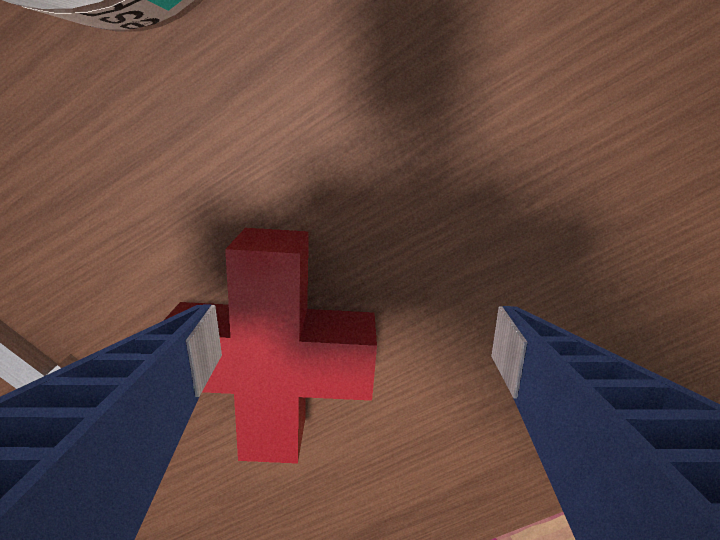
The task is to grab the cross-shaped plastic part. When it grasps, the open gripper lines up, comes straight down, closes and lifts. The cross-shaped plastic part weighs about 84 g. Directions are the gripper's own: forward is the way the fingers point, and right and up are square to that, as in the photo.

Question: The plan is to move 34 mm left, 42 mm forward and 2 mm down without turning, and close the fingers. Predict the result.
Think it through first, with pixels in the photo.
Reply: Open fingertips: (164, 277) and (369, 278)
Their height above the table: 13 mm
Way in: clear.
The fingers overlap it by 13 mm from their tips.
Width at the pads: 24 mm
Once gripped, the pads press on it head-on.
Weight: about 84 g
Center of mass: (272, 349), 31 mm horizontally from the middle of where it's gripped
The pads can hold that.
Answer: It's held firmly, and lifts cleanly.
